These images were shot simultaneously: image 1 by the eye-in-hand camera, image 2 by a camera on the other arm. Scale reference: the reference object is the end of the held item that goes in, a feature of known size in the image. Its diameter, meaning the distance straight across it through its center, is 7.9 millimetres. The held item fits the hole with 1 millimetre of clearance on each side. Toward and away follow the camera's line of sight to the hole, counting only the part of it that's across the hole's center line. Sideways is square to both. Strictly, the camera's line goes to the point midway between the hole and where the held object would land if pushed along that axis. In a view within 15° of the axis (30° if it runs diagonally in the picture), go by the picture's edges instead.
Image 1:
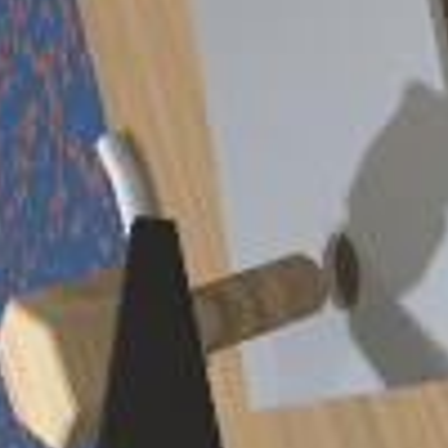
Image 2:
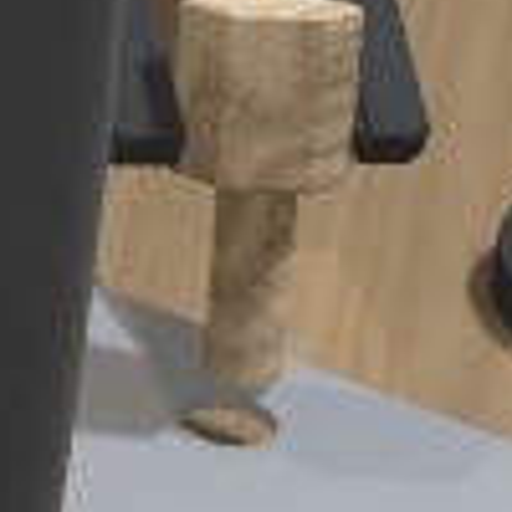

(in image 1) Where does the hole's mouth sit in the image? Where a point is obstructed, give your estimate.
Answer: (340, 272)
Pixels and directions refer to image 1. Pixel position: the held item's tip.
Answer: (305, 283)
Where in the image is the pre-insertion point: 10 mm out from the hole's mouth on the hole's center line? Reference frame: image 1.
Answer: (265, 281)
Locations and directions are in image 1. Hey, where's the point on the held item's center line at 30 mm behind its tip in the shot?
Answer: (90, 358)
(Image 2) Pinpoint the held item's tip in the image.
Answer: (242, 376)
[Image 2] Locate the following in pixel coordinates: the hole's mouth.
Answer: (229, 420)
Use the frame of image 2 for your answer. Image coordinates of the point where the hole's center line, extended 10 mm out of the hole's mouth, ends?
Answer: (244, 334)
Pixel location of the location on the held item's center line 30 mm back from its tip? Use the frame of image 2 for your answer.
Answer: (266, 76)
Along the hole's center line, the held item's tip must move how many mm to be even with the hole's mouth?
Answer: 4.8 mm
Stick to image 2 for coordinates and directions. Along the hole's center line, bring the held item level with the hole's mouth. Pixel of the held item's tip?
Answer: (235, 417)
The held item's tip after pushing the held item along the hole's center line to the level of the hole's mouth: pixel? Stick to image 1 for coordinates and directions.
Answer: (341, 279)
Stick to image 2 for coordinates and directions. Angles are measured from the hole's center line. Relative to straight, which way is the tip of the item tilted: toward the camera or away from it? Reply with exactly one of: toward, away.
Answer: toward
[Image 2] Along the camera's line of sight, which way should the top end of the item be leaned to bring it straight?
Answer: Toward the camera
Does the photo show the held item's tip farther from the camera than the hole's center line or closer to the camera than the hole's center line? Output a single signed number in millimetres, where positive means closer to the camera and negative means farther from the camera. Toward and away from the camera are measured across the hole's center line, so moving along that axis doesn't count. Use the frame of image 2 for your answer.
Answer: -0.7
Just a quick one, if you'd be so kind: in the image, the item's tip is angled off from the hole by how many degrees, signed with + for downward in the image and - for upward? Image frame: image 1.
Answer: -11°
